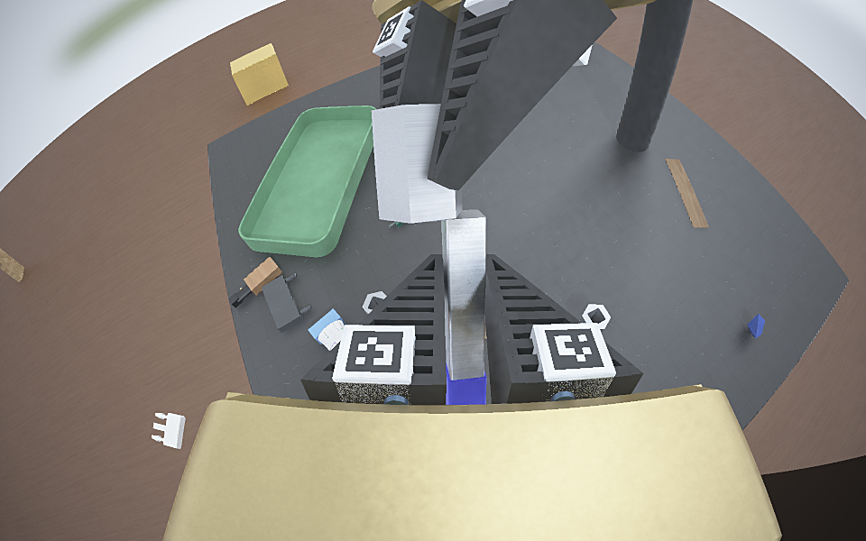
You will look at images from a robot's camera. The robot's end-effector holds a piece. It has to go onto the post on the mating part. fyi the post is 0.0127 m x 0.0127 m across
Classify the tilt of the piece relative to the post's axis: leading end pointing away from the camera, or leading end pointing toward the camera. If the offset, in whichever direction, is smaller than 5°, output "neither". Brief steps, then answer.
If it were straight, the piece would be seen about 78° from end-on
It's seen about 79° from end-on
Its tail end leans 79 - 78 = 1° away from the camera, so its leading end points toward the camera
So: neither
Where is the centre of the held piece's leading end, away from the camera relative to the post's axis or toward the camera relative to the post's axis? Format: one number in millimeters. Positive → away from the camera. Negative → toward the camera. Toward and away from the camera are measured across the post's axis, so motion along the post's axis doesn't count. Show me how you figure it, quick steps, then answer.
Leading end at (422, 214), post at (462, 214)
Gap along the axis ≈ 1.1 mm
Pushed straight on, it lands at (422, 218)
Its miss has a component of 2.6 px toward the camera
Scale that way ≈ 0.69 px/mm
Offset = 2.6 / 0.69 = 3.8 mm
So: -3.8
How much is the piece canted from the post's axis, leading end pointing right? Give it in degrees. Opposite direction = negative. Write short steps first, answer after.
Leading end at (422, 214)
30 mm back along its center line: (416, 118)
If it were straight, that would be at (417, 118)
The difference has a component of 1.3 px left
At about 3.34 px/mm, that's 1.3 / 3.34 = 0.4 mm
Its tail end leans asin(0.4 / 30) = 1° that way, so its leading end points right
So: 1
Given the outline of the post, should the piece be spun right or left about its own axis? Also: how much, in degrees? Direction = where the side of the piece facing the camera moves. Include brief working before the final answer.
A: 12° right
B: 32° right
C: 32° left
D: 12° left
Across its leading end, its midline runs from (382, 219) to (459, 210)
Matched to the post, that would run from (381, 218) to (462, 212)
So it's rolled about 12° right
So: D
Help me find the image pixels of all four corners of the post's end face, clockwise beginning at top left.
(440, 211), (477, 209), (486, 217), (445, 219)
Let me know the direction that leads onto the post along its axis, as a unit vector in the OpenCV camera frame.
[0.04, 0.94, 0.34]
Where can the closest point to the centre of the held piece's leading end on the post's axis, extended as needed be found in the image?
(462, 211)
